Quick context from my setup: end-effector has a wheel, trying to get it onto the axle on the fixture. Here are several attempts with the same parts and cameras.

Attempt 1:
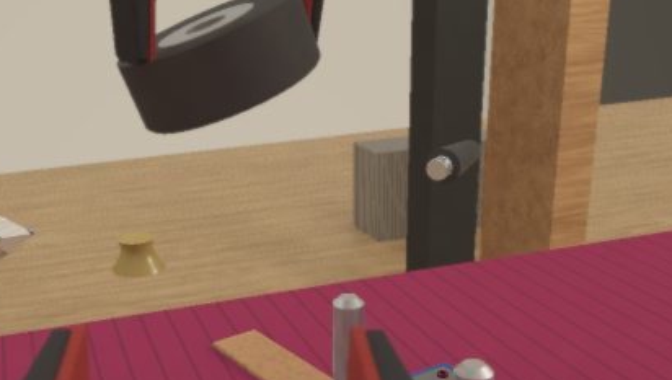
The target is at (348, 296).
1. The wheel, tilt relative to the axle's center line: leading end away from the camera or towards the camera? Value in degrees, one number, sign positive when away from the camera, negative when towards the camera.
6
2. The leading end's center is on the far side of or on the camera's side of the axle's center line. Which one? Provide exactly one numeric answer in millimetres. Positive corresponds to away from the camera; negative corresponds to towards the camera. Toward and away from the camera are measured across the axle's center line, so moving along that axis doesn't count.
-16.8
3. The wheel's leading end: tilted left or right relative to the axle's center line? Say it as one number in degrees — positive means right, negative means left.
19
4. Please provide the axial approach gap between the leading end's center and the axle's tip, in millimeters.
61.5 mm

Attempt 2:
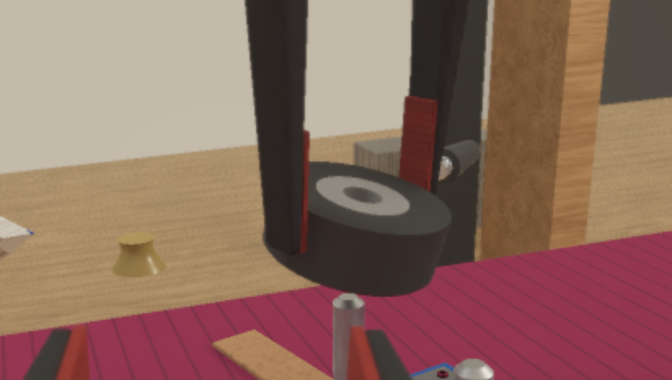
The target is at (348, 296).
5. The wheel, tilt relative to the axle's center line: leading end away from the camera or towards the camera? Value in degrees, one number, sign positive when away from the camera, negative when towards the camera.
4
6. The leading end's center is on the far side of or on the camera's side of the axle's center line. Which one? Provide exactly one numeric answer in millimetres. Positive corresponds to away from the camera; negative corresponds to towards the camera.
-11.7
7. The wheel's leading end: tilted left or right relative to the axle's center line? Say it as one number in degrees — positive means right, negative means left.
-14
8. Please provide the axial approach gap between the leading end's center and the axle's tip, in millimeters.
17.1 mm

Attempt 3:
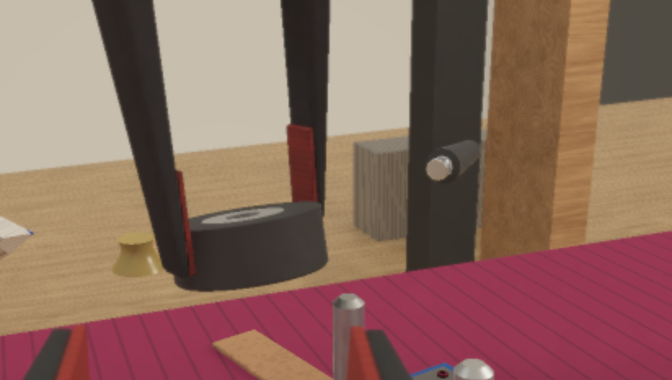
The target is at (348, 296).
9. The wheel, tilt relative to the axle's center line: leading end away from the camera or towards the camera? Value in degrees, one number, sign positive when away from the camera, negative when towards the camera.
-10
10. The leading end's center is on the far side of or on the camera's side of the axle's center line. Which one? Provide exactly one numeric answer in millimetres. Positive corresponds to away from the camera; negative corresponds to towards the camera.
8.0
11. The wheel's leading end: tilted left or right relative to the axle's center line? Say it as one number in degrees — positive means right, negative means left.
7
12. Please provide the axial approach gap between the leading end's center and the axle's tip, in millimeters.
4.8 mm

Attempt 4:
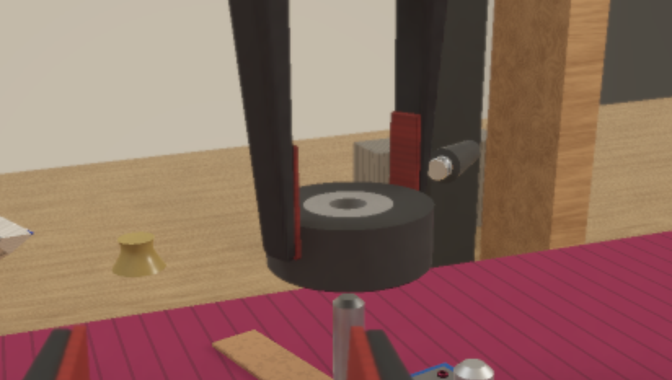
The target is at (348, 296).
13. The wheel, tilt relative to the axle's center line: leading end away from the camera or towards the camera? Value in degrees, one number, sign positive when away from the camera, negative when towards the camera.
0
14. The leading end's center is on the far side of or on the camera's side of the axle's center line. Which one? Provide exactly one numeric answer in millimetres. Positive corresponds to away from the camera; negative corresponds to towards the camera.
0.0
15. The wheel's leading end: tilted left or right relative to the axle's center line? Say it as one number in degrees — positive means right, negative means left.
0
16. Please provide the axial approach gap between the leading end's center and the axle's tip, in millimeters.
10.4 mm

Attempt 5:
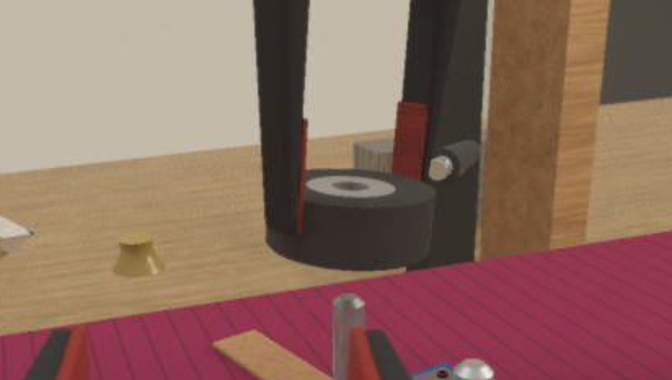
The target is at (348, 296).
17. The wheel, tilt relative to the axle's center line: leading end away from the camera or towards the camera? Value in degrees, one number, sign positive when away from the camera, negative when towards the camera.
-2
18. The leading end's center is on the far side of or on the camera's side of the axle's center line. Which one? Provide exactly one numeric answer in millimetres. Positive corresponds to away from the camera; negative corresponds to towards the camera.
3.2
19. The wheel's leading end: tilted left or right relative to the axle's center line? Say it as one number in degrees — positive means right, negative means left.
-4
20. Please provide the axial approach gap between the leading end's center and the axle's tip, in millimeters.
14.3 mm

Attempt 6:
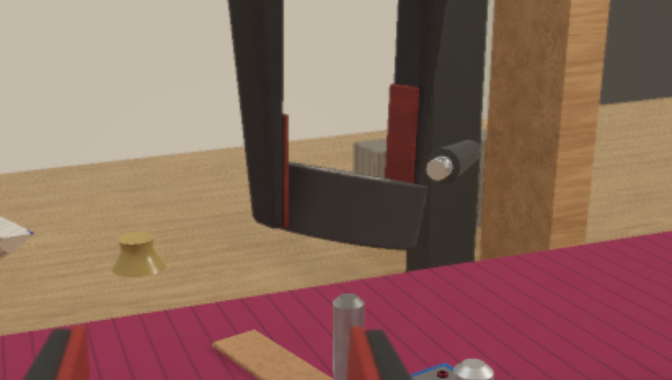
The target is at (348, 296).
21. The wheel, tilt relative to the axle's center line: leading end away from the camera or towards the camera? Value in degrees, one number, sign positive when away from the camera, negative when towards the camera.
-13
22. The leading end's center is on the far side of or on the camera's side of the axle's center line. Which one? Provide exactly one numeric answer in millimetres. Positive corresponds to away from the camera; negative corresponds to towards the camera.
4.3
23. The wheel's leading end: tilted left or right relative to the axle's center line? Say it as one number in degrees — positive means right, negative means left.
-11
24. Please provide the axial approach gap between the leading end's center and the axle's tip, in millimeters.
17.6 mm

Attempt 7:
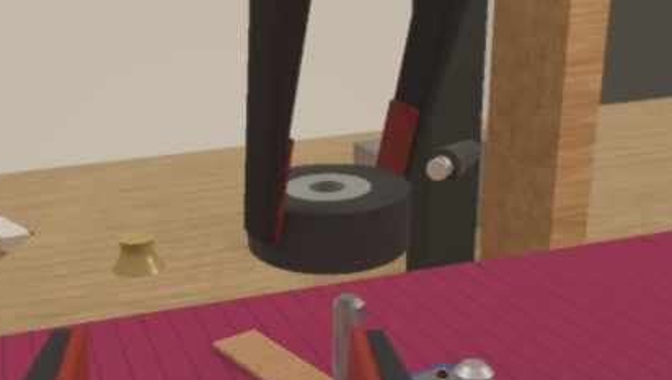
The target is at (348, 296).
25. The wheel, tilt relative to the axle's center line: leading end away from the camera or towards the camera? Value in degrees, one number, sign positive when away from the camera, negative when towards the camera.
2
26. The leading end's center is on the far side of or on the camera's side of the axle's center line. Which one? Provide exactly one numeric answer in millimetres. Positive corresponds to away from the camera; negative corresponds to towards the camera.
6.4
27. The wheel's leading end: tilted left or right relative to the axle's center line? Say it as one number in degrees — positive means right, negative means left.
0
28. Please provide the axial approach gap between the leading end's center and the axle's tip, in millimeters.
13.7 mm

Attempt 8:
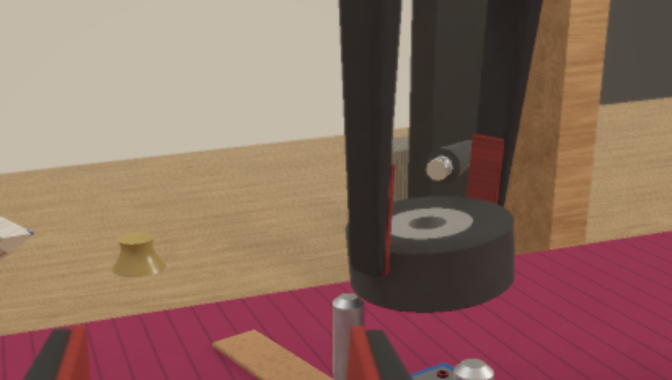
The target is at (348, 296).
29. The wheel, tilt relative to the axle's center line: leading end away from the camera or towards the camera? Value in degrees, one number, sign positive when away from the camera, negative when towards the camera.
2
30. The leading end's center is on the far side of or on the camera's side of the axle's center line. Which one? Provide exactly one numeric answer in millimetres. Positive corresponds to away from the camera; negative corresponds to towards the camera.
8.1
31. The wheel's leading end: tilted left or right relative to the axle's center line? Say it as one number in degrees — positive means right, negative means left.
5
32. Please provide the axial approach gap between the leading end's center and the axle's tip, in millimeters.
2.7 mm
